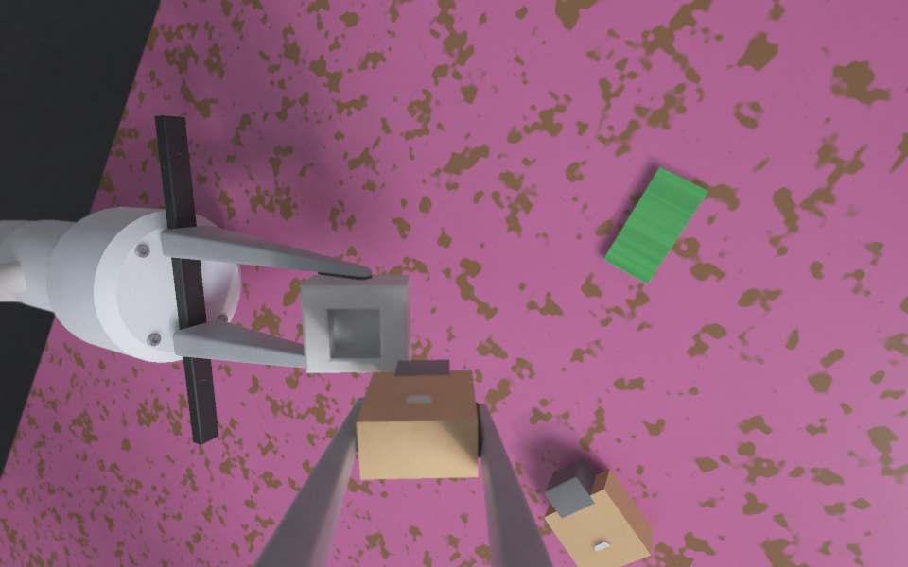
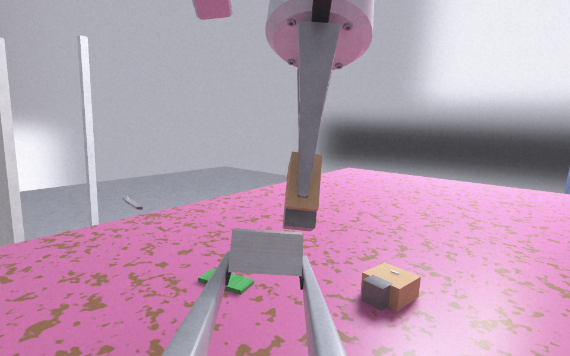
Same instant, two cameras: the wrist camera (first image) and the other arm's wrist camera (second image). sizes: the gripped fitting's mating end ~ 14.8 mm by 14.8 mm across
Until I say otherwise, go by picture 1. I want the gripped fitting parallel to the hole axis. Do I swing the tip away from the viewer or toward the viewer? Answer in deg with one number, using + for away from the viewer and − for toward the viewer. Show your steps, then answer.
If it were straight, the gripped fitting would be seen about 24° from end-on
It's seen about 26° from end-on
Its tail end leans 26 - 24 = 2° away from the viewer, so its tip points toward the viewer
Answer: 2
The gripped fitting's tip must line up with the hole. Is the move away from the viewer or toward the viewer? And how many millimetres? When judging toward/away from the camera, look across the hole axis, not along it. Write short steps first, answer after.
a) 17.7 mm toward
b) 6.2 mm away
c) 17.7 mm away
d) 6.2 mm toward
Picture 1: tip at [424, 382], hole at [354, 335]
Picture 2: tip at [298, 228], hole at [271, 233]
Let g be the gap along the axis, d the offset away from picture 1's camera, and s the offset to the right in picture 1
s ≈ 23.7 mm
In picture 1 it looks 2.7 mm out along the axis: 0.35 g + 0.91 d - 0.2 s = 2.7
In picture 2 it looks 3.3 mm out along the axis: 1.0 g + 0.03 d - 0.09 s = 3.3
Solving: g = 5.2 mm, d = 6.2 mm
Answer: d
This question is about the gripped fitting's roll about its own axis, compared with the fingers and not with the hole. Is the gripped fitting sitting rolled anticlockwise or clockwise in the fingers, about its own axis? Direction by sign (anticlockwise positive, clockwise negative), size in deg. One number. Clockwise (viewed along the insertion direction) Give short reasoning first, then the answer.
Across its tip, its midline runs from [400, 383] to [448, 382]
Square in the fingers, that would run from [400, 381] to [448, 384]
So it's rolled about 5° anticlockwise
Answer: 5
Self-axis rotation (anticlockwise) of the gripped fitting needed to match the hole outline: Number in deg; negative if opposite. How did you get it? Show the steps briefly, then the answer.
Across its tip, its midline runs from [400, 383] to [448, 382]
Matched to the hole, that would run from [400, 382] to [448, 382]
So it's rolled about 1° anticlockwise
Answer: -1
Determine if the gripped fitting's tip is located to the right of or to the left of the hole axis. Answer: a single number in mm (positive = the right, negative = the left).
23.7
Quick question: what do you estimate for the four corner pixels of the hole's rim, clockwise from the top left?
[326, 310], [379, 310], [380, 359], [329, 359]
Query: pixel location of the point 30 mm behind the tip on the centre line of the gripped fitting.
[419, 439]
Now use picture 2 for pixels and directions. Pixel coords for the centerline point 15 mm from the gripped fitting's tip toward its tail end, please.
[300, 198]
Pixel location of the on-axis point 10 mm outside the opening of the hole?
[273, 210]
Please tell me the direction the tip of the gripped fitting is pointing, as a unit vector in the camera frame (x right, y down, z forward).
[-0.09, 0.96, -0.26]
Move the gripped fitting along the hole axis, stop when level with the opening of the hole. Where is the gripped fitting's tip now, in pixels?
[297, 239]
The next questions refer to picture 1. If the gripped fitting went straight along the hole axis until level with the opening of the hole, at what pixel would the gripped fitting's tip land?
[425, 375]
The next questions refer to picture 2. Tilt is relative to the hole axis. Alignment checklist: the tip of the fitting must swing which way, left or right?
right
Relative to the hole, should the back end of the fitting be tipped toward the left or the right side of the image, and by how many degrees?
Toward the left side, 2 degrees
